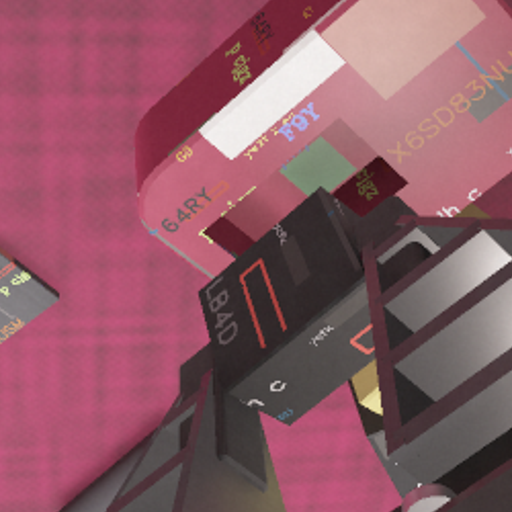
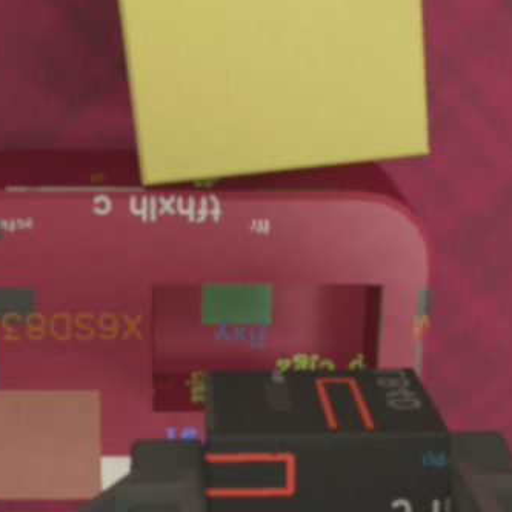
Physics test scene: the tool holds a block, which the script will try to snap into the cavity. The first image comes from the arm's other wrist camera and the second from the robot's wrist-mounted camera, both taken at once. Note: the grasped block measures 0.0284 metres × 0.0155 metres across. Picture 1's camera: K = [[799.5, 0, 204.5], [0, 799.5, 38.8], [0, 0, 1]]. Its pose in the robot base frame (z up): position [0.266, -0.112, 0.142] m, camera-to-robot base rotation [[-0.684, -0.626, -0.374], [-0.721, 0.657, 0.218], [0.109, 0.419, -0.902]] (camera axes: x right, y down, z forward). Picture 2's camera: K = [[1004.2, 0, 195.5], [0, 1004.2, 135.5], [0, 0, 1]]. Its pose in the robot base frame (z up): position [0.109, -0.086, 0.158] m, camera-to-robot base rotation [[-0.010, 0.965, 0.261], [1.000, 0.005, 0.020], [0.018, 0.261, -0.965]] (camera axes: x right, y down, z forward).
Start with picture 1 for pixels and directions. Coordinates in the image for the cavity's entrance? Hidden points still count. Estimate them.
[305, 207]

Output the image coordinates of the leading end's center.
[286, 258]

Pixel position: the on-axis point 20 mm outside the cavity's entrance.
[332, 281]

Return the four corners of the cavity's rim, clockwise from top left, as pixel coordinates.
[201, 232], [339, 117], [408, 183], [275, 289]

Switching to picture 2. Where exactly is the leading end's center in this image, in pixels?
[307, 421]

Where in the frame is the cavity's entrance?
[265, 349]

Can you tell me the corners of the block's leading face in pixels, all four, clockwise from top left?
[207, 372], [408, 369], [406, 470], [208, 473]

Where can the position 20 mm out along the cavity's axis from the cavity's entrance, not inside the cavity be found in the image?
[279, 421]

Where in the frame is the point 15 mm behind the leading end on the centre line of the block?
[322, 474]

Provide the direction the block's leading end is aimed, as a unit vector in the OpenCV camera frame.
[-0.01, -0.15, 0.99]

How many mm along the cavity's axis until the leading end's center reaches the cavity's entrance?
13 mm

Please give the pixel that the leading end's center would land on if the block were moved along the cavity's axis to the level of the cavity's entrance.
[296, 374]

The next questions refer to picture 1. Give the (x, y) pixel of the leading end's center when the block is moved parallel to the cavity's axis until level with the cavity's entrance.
[272, 211]

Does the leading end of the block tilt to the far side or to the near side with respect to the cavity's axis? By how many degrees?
near side, 5.6°

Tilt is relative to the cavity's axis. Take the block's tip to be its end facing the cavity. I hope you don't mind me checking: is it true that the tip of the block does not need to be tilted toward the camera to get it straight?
Yes

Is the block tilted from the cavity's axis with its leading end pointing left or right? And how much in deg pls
left, 3.5°

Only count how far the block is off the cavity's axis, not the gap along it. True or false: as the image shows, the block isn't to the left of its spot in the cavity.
False

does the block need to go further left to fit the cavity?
no
